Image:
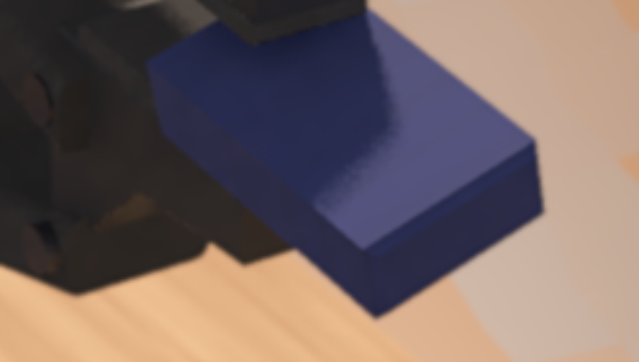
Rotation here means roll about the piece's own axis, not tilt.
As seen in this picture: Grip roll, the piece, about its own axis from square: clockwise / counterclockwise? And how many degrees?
Counterclockwise, 16°

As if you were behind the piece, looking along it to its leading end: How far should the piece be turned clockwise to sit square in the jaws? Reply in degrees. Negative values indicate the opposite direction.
-16

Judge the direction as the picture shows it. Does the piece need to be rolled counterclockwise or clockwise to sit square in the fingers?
Clockwise
